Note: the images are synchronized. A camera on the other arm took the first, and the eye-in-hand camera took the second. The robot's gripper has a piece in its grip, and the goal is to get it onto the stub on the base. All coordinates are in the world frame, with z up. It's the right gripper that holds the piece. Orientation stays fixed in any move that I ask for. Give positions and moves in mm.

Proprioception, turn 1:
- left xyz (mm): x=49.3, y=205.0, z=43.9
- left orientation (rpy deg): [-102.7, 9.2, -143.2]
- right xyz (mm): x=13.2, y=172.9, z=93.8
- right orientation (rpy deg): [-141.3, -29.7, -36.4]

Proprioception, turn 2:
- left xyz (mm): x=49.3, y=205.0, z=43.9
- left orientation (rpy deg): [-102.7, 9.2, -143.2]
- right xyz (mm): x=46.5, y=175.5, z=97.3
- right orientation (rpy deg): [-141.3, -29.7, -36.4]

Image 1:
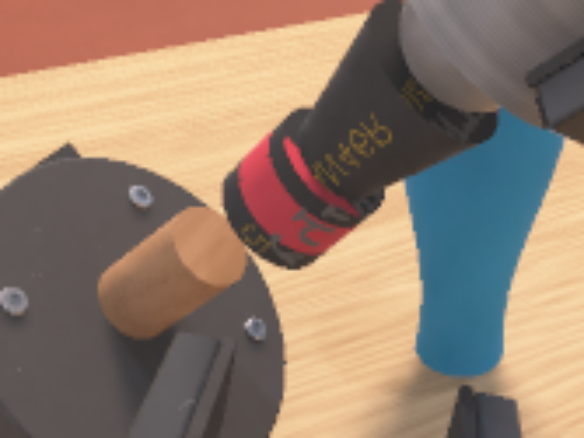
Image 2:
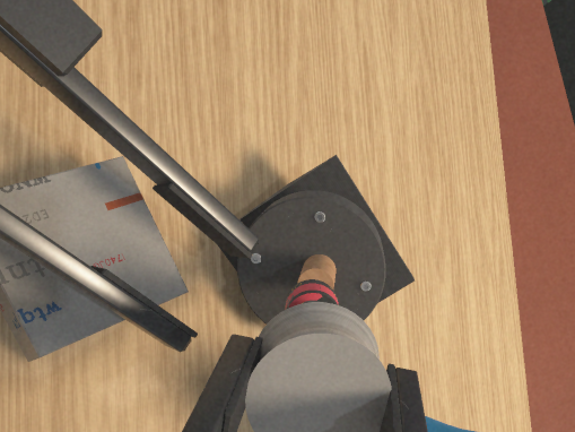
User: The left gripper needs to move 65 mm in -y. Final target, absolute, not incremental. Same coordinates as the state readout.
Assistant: x=49.3, y=140.0, z=43.9
